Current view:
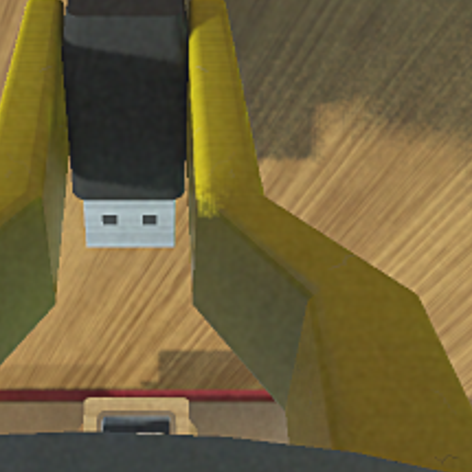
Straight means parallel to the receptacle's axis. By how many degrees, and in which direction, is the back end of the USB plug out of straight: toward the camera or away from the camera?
4°, away from the camera
